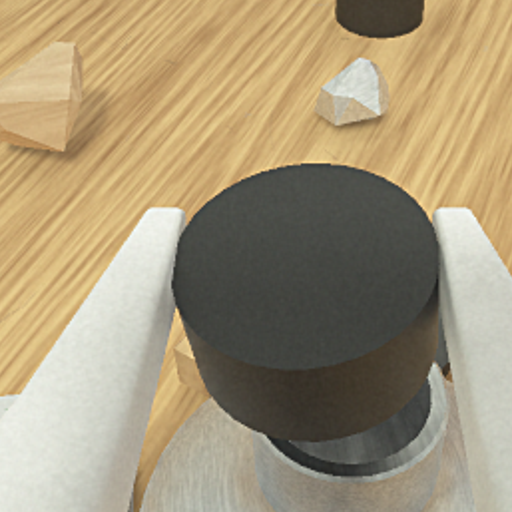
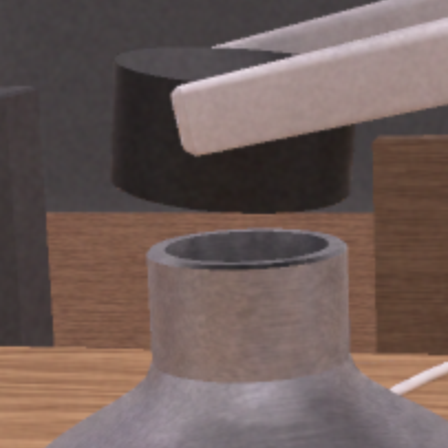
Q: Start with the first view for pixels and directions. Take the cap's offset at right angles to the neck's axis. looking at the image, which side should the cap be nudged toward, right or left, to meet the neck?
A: right

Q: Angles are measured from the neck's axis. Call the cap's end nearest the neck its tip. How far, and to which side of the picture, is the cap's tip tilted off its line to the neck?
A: 5° to the right

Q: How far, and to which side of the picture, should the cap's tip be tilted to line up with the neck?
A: 5° to the left

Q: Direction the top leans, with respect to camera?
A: Toward the camera.

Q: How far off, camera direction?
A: 3 mm too far from the camera.
